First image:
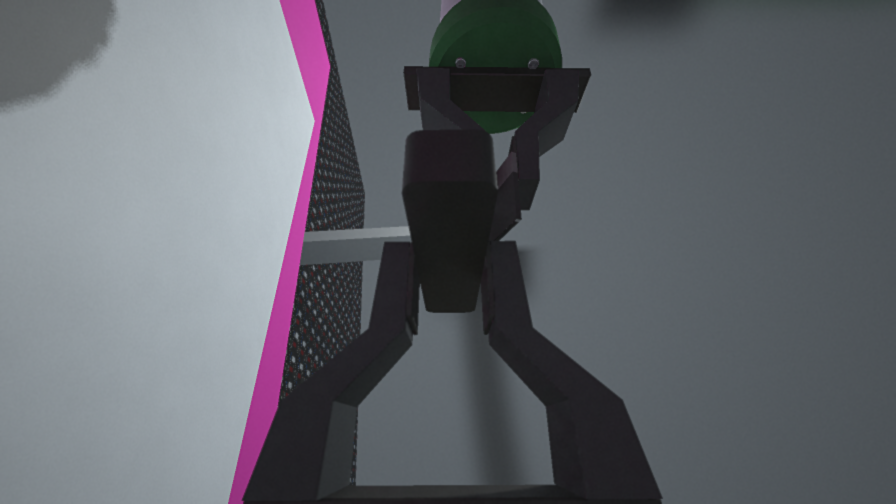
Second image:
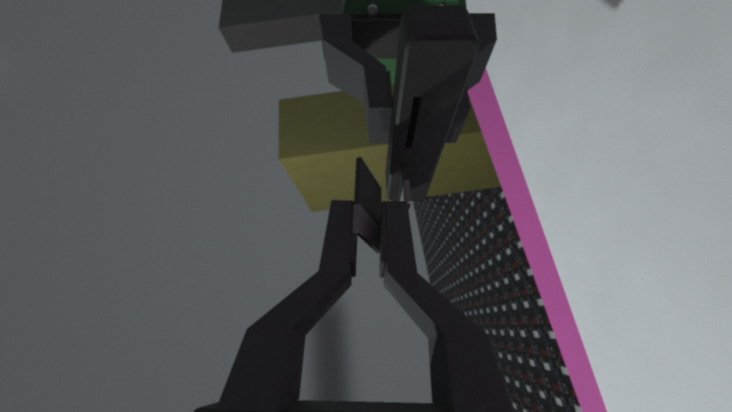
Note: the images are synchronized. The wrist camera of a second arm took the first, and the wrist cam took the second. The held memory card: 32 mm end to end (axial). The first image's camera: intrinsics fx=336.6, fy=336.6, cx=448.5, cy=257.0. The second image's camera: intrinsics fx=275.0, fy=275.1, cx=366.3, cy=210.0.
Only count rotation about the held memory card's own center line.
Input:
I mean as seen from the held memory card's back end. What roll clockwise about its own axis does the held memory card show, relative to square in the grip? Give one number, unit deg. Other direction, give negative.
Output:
-22
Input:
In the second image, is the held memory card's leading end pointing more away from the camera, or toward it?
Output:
away
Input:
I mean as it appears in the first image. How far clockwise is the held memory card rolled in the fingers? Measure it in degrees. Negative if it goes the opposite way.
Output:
22
